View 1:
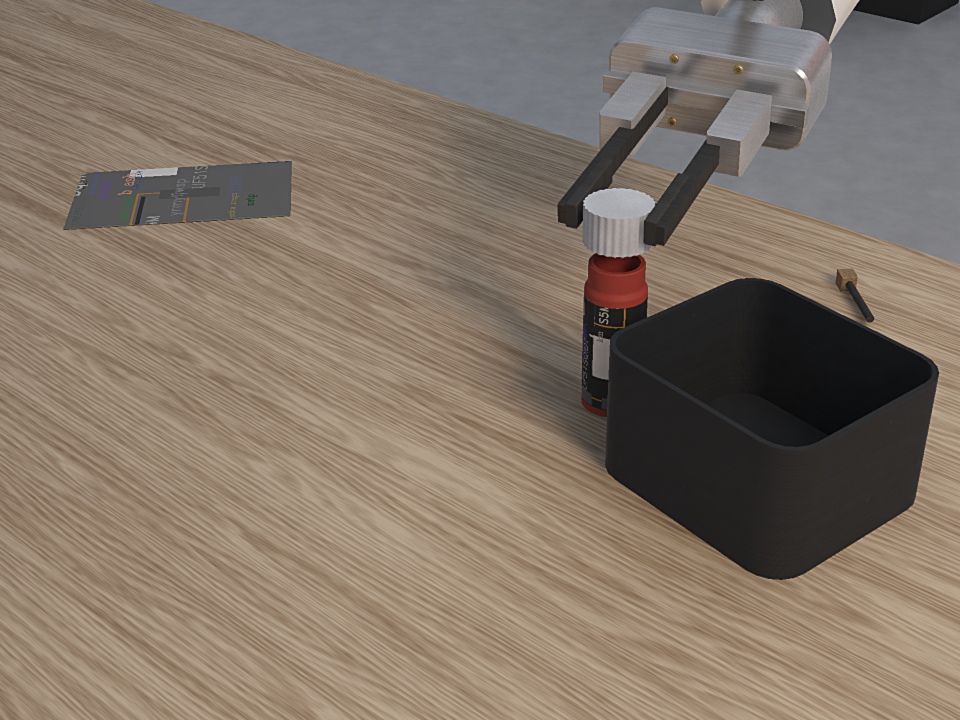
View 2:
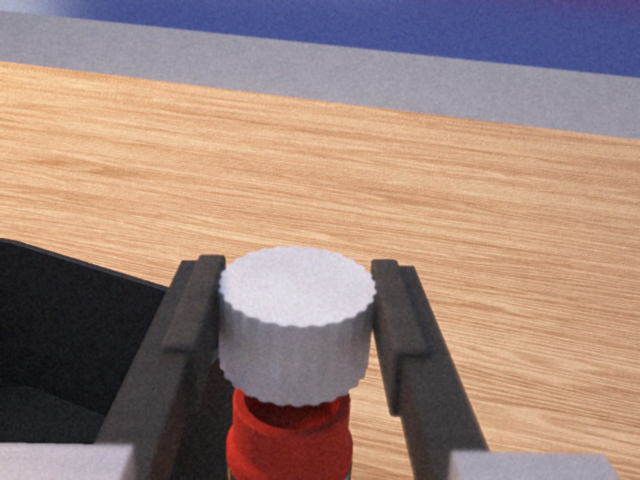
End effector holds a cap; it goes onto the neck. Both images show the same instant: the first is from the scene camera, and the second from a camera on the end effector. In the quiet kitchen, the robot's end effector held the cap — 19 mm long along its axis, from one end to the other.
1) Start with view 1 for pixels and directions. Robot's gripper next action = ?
It's lined up and straight, so guide it straight on.
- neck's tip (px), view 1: x=617, y=261
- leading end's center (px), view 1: x=617, y=240
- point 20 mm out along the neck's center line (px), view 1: x=618, y=223
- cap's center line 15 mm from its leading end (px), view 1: x=619, y=211
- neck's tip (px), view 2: x=292, y=396
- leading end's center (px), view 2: x=294, y=356
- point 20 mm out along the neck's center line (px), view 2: x=295, y=322
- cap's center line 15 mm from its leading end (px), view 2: x=296, y=299
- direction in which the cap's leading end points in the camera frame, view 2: [-0.06, 0.89, 0.45]
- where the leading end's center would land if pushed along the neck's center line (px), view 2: x=292, y=395
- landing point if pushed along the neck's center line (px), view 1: x=617, y=261
